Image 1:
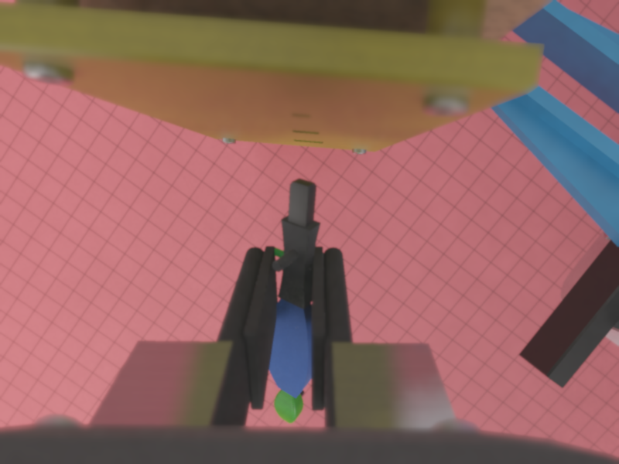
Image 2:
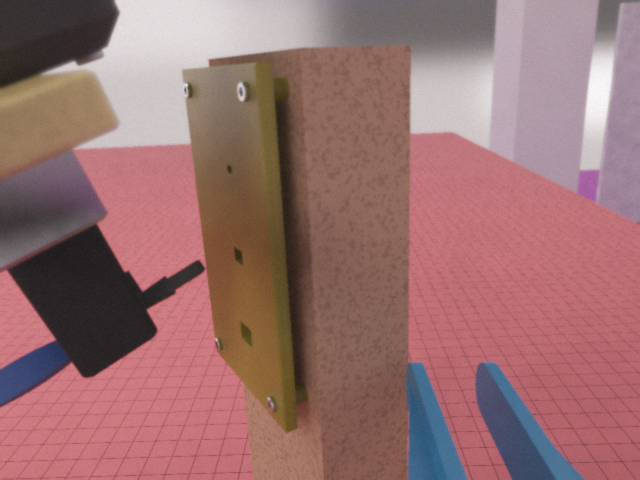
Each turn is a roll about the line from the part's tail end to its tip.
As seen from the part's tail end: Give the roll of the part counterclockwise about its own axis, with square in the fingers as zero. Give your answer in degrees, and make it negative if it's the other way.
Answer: 32
